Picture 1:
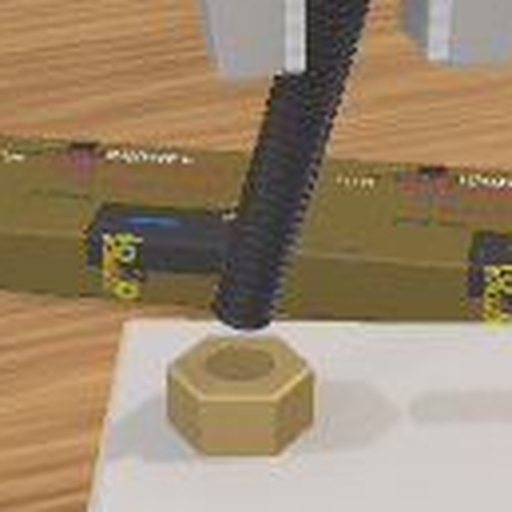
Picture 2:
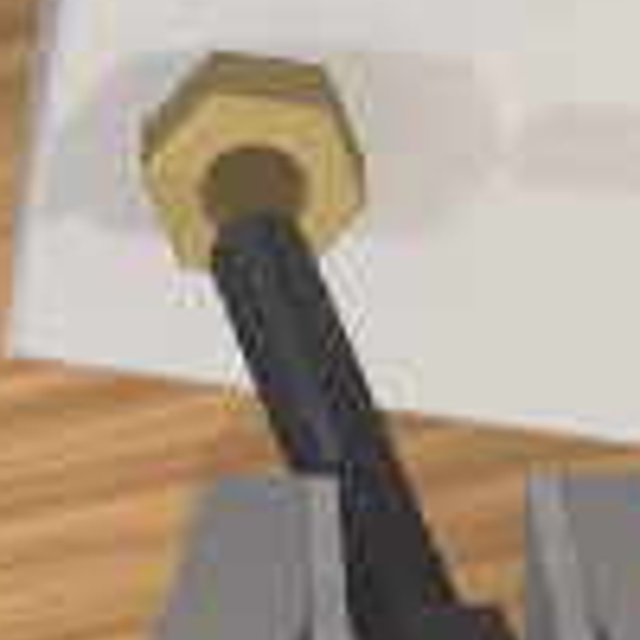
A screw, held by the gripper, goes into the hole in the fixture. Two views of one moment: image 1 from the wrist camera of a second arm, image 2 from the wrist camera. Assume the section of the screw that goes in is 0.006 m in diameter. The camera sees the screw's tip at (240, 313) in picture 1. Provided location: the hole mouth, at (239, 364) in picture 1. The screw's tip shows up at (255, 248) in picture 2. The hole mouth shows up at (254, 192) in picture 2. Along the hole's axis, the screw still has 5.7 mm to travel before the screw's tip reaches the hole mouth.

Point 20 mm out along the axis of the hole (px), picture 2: (258, 362)
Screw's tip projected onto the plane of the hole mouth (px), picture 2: (254, 202)
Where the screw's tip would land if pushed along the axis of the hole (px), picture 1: (241, 367)

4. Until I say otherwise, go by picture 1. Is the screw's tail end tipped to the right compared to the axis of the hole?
Yes

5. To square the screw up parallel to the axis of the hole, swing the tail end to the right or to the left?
Left

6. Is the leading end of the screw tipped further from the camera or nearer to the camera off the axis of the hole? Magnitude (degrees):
7° further

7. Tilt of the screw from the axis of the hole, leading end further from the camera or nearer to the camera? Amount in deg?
7° further
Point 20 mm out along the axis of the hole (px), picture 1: (237, 163)
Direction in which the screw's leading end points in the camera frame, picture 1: [-0.22, 0.74, 0.63]
